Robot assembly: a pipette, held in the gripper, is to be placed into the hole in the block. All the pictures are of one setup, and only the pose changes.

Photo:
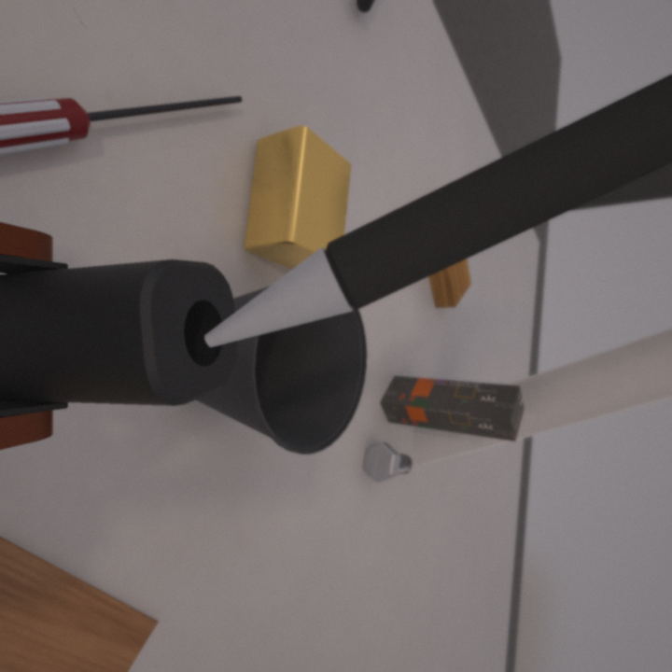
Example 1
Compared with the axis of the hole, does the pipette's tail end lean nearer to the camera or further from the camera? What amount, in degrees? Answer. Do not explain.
11 degrees further
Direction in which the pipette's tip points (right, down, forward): [-0.90, 0.42, 0.12]

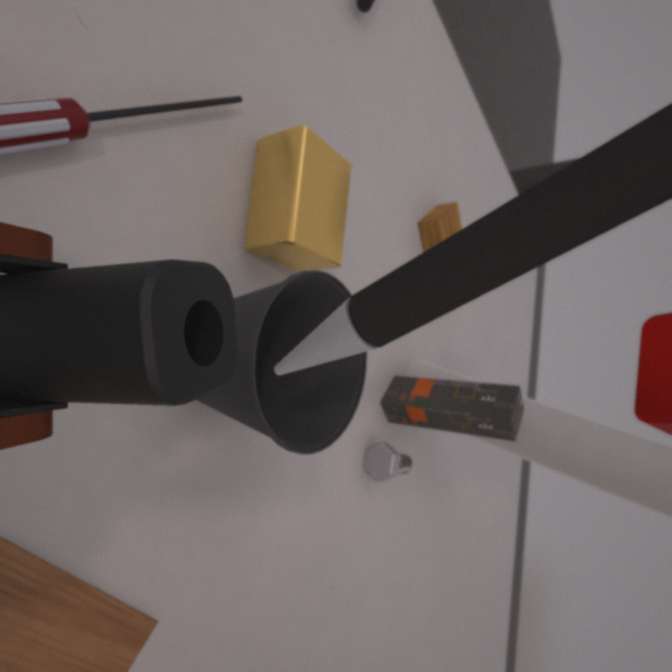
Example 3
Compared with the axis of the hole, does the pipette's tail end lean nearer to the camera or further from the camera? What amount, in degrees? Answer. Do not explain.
15 degrees nearer
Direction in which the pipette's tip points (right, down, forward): [-0.77, 0.43, 0.48]

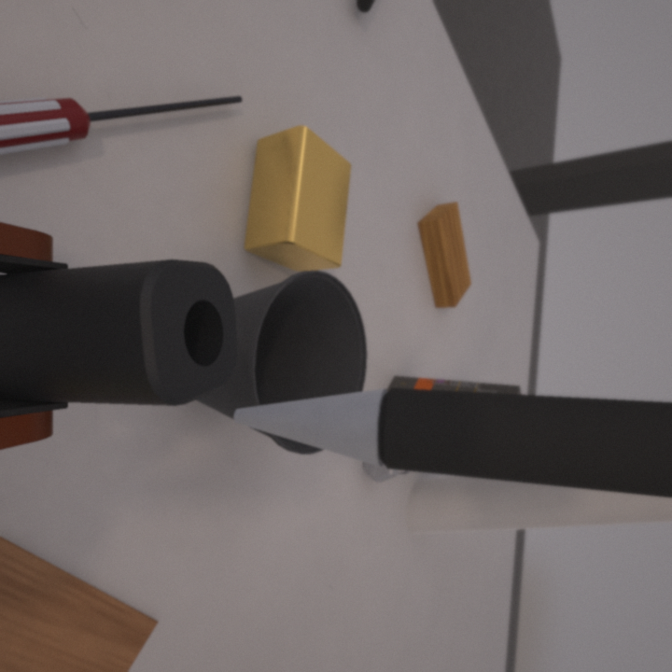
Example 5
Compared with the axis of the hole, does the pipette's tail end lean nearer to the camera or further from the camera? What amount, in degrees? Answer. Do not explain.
2 degrees further
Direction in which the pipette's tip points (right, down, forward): [-0.96, -0.02, 0.27]

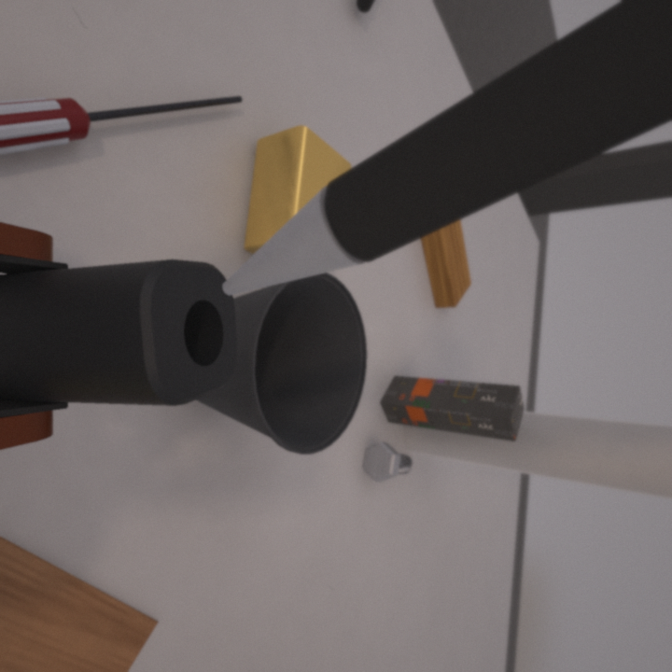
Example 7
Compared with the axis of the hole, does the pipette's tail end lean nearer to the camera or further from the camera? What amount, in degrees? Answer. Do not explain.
14 degrees nearer
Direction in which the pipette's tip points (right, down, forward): [-0.79, 0.30, 0.53]

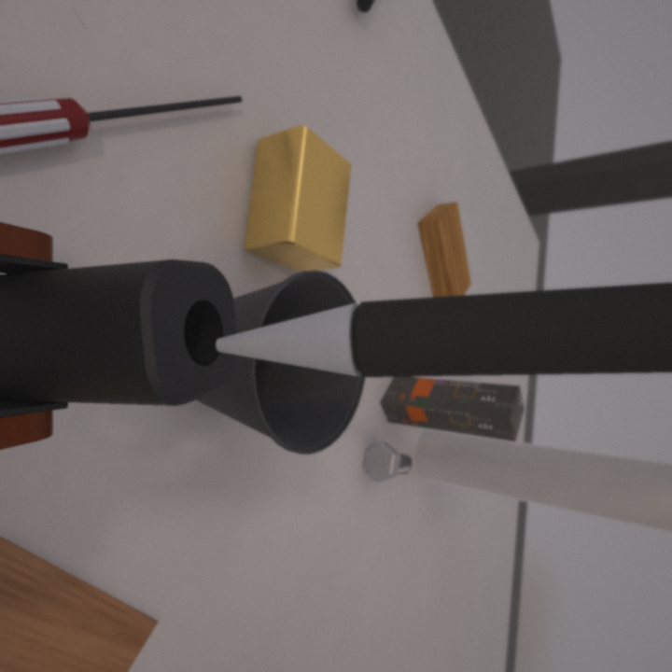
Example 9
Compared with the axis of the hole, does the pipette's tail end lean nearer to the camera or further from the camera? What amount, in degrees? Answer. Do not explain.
2 degrees further
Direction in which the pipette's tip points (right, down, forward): [-0.96, 0.04, 0.27]

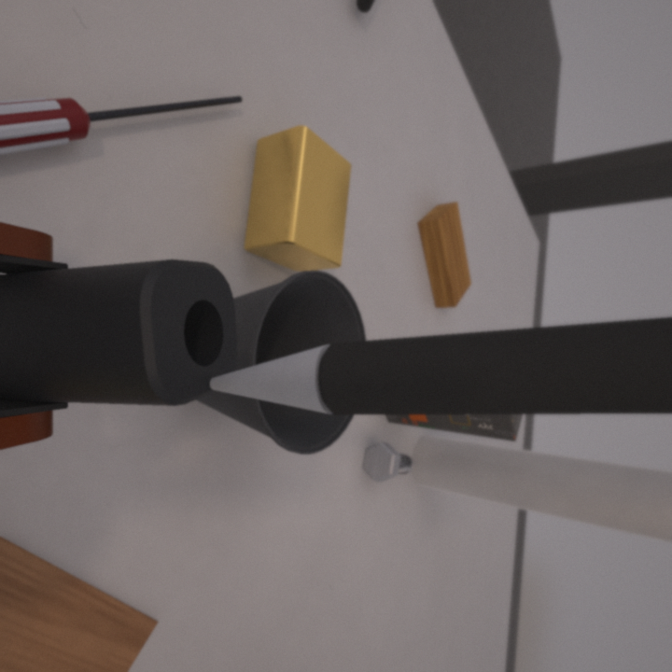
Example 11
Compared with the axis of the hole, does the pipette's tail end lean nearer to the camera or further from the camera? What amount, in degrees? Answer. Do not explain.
6 degrees nearer
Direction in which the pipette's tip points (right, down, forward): [-0.91, 0.08, 0.41]

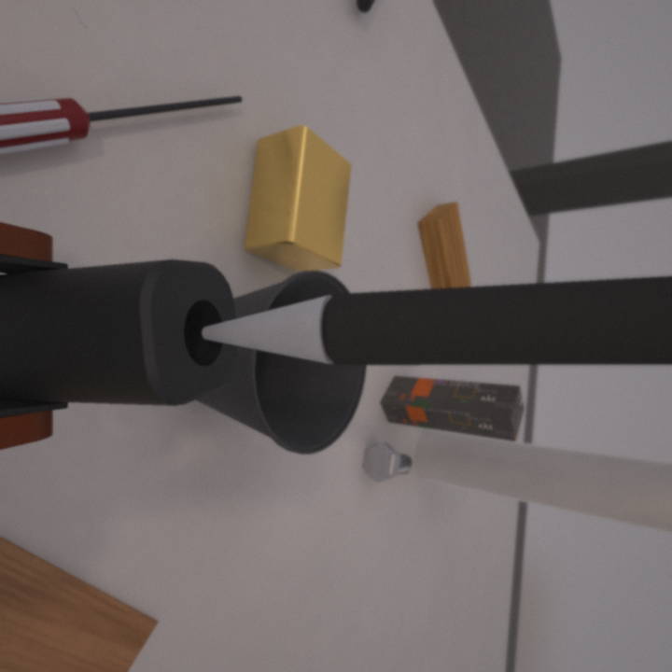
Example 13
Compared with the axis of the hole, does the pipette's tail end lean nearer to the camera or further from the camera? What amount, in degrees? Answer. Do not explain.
0 degrees
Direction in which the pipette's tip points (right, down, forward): [-0.95, 0.02, 0.31]
